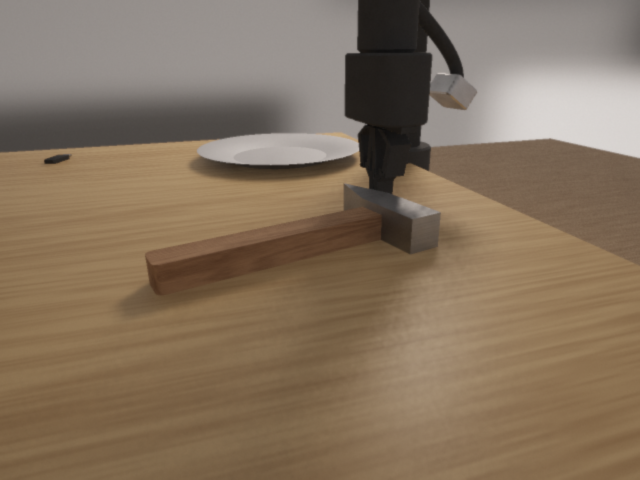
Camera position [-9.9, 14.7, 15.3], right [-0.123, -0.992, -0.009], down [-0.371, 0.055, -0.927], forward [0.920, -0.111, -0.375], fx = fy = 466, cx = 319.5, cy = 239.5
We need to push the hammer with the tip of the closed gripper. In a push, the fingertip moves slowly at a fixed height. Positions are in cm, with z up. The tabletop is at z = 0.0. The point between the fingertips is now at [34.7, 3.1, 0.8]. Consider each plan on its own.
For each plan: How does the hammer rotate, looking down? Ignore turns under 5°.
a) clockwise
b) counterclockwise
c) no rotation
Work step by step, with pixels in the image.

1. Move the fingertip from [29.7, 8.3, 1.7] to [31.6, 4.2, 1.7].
Center of mass: [378, 219]
Path: [337, 212] to [377, 204]
Looking along the push, its line passes 2.9 cm left of the center of mass.
Pushing on the left turns it clockwise.
Answer: a

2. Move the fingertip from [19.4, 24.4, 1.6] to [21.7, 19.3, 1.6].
Center of mass: [378, 219]
Path: [123, 274] to [204, 256]
Looking along the push, its line passes 0.2 cm left of the center of mass.
That leaves almost no lever to turn it.
Answer: c
